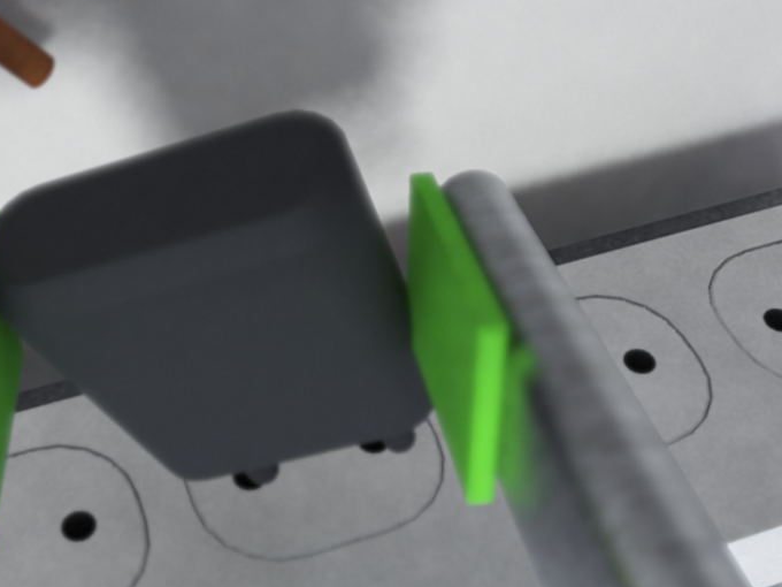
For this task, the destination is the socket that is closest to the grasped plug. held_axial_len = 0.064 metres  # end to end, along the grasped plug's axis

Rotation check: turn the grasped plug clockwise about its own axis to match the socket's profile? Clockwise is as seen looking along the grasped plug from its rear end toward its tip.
no
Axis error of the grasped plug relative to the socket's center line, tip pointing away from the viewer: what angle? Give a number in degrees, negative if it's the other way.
14
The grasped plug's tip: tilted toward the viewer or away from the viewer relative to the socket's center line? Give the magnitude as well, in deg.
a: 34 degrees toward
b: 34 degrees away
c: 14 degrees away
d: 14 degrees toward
c
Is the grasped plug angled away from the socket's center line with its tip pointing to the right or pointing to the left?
right
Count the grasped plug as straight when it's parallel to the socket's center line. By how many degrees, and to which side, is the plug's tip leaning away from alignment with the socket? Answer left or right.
16 degrees, right
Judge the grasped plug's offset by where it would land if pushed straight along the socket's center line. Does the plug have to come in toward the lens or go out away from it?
out
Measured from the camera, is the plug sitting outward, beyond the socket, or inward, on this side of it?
Inward
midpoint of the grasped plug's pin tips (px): [332, 455]
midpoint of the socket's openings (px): [312, 457]
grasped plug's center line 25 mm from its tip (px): [278, 381]
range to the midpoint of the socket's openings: 16.9 cm
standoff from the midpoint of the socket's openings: 10 mm
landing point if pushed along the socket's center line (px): [330, 492]
